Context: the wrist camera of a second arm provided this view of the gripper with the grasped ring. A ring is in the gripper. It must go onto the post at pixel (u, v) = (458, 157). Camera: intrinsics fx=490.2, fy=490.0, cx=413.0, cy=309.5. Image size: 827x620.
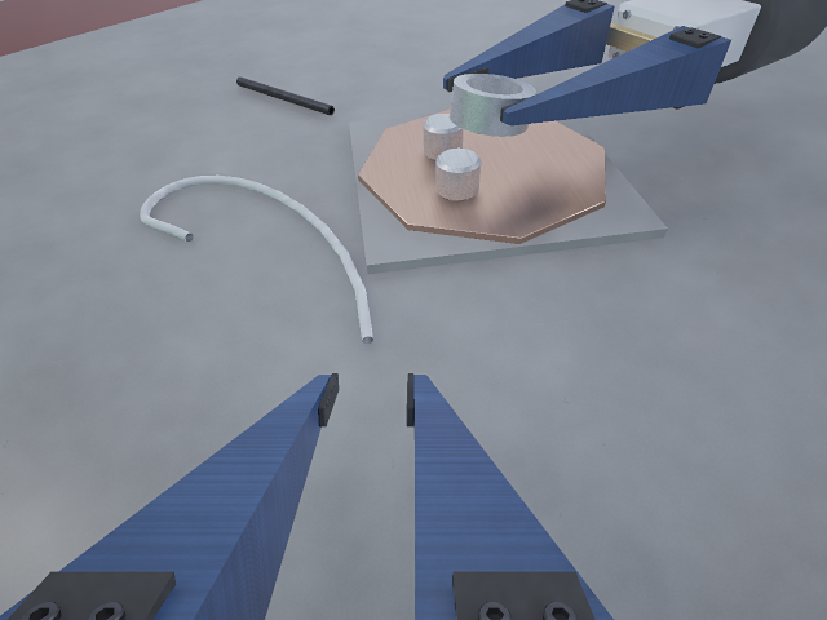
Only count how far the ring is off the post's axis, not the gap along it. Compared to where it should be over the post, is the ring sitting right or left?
right
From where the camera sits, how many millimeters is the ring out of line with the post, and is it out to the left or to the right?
14.7 mm, to the right
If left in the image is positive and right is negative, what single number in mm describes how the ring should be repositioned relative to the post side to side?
+14.7 mm
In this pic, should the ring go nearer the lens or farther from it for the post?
Farther
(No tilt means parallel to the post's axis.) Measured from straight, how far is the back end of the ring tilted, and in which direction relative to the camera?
7°, away from the camera
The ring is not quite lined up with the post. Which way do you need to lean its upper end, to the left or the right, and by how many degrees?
To the left, 6°
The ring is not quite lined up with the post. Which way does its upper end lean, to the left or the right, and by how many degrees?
To the right, 6°
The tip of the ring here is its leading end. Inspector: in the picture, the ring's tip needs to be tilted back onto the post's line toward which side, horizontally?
Right
